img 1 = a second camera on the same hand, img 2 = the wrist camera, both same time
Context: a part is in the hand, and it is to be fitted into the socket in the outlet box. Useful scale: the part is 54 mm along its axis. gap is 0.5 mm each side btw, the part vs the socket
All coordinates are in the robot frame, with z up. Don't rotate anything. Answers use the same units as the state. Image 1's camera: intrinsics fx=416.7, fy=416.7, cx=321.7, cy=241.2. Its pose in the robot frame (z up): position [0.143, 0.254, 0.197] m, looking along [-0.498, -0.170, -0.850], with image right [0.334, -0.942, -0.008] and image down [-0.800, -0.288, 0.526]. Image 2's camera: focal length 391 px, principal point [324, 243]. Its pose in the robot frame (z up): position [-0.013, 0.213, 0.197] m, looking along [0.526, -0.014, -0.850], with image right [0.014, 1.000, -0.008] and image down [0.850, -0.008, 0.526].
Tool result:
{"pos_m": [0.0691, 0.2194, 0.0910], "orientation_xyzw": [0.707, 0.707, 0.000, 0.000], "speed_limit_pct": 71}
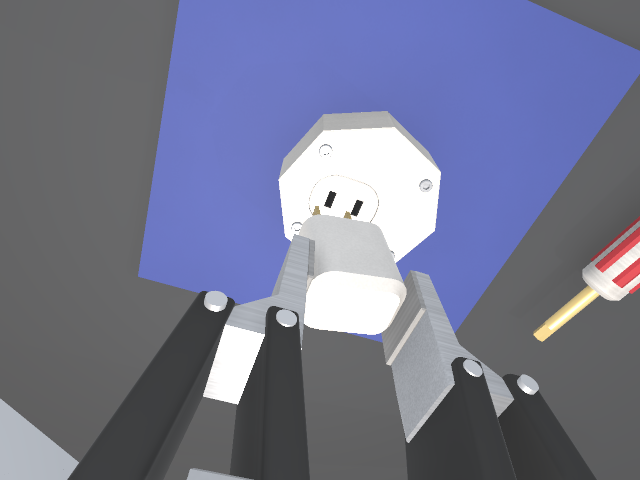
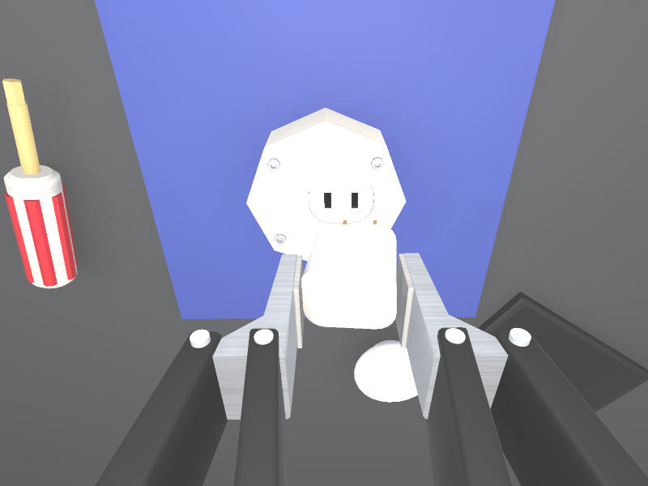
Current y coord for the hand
0.2194 m
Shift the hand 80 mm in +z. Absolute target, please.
[0.0691, 0.2194, 0.1710]
